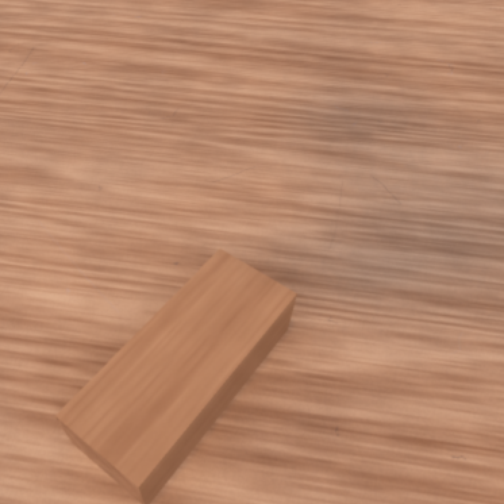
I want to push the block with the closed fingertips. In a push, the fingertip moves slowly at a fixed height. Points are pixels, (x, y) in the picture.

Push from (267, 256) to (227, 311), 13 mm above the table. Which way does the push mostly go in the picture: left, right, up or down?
down

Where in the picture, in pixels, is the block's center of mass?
(186, 367)

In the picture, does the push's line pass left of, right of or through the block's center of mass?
Through it

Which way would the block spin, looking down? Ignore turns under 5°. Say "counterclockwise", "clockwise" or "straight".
straight
